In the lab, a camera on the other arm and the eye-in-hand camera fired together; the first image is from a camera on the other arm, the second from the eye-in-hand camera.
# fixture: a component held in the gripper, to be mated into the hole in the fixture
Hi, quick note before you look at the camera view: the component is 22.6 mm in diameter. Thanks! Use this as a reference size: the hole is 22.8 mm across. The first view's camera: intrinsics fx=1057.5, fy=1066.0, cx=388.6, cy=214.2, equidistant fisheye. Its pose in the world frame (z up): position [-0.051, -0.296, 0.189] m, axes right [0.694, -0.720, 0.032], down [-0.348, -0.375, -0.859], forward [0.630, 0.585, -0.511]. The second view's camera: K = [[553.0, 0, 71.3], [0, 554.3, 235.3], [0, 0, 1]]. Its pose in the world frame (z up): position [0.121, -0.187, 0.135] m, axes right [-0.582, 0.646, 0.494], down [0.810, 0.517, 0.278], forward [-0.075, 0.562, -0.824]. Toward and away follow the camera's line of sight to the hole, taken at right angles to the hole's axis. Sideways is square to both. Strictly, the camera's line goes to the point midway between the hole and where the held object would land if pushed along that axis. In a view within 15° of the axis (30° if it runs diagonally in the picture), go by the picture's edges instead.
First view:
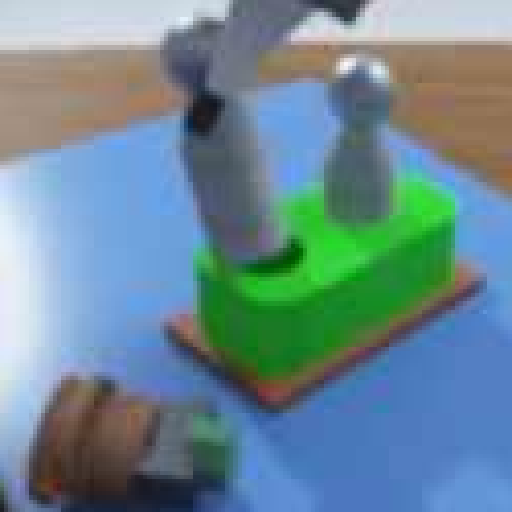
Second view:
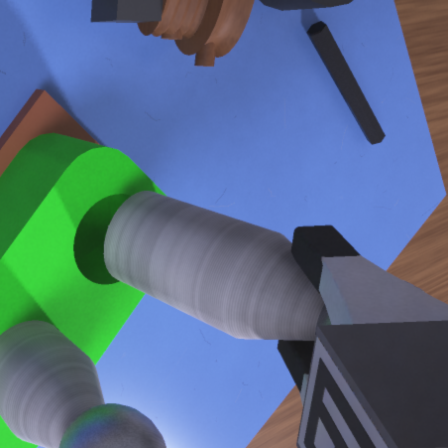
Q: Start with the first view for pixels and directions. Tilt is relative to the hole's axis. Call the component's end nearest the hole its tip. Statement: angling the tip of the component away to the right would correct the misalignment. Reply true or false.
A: false
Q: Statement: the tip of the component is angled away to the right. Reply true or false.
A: true
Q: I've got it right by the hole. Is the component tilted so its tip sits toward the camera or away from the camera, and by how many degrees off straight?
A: Tip toward the camera, 6°
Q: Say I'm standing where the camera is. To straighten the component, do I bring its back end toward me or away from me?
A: Toward
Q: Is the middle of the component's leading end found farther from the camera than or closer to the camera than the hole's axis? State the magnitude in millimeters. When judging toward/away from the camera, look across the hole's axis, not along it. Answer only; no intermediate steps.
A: Closer, 0.5 mm
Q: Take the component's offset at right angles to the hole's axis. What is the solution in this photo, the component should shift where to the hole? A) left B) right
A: B
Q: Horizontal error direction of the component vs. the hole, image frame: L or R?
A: L
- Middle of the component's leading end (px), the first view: (249, 246)
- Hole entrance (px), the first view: (265, 253)
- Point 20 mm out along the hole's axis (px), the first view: (263, 189)
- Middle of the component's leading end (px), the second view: (135, 235)
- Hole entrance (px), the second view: (114, 240)
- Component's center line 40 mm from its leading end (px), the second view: (291, 299)
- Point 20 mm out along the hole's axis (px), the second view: (167, 267)
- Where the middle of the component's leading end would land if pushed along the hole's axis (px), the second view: (128, 232)
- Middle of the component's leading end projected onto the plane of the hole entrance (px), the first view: (250, 254)
